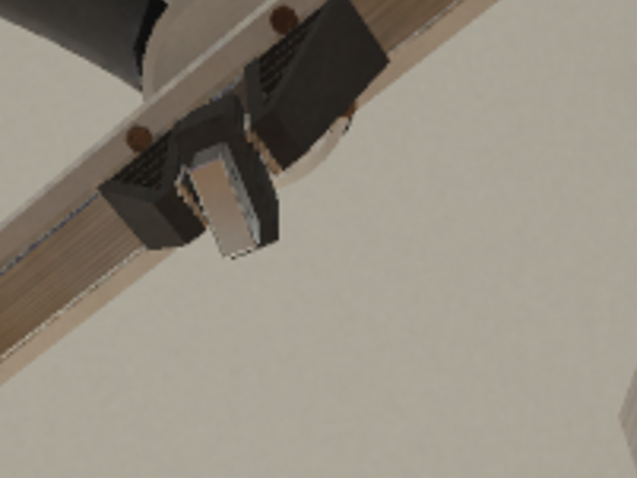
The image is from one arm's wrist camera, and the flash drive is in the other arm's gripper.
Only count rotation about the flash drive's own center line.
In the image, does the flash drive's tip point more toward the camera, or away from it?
toward
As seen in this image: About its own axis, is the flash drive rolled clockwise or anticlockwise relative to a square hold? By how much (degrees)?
clockwise, 16°
